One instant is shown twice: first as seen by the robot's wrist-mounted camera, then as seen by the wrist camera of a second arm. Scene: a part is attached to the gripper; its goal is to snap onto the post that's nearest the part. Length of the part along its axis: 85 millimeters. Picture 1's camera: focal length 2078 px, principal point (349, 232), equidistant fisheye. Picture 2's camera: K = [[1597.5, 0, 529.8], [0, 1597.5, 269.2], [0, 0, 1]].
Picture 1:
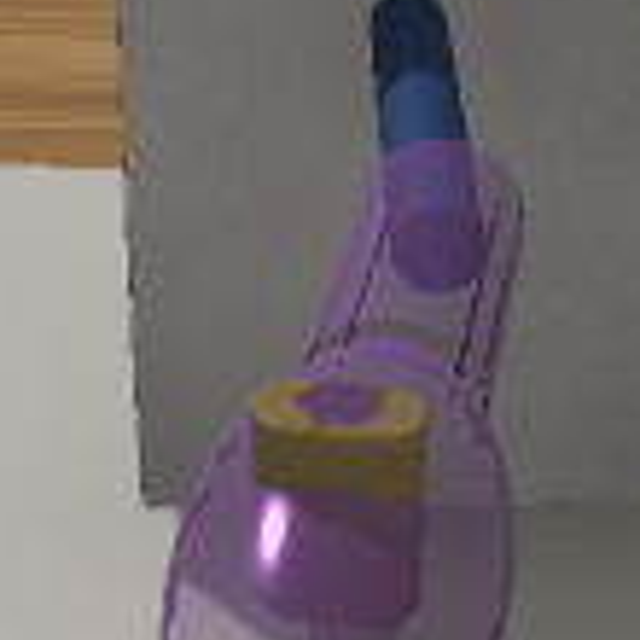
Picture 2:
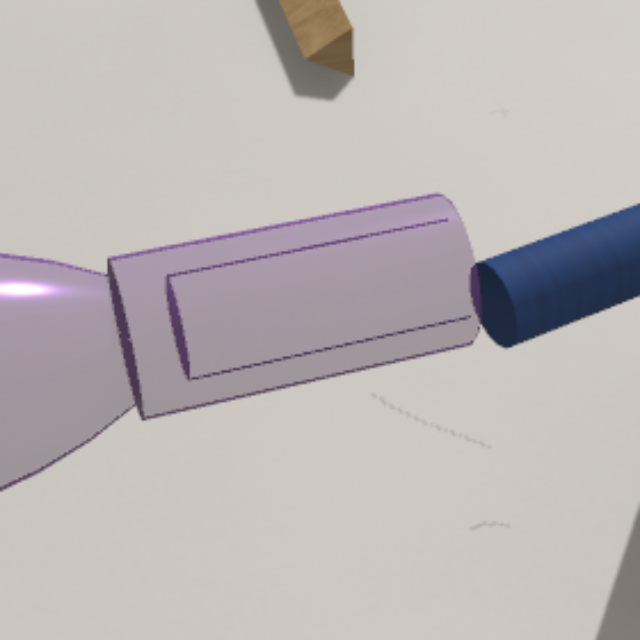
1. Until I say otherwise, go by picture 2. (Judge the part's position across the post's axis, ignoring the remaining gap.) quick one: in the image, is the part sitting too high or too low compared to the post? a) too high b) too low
a
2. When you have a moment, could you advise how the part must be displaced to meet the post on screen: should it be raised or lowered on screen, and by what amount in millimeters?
Lowered, 3.3 mm
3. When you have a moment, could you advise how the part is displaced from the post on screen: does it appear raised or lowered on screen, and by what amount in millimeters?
Raised, 3.3 mm
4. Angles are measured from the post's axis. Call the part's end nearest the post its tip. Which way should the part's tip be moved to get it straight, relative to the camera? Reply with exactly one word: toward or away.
away
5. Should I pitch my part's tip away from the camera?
Yes.
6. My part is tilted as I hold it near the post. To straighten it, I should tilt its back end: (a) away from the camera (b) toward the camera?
b
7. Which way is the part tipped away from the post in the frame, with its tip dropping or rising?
dropping
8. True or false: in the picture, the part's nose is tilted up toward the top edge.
False
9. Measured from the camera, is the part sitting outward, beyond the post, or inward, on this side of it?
Inward
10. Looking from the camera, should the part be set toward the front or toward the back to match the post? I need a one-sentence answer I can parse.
It should be set toward the back.
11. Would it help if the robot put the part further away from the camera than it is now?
Yes
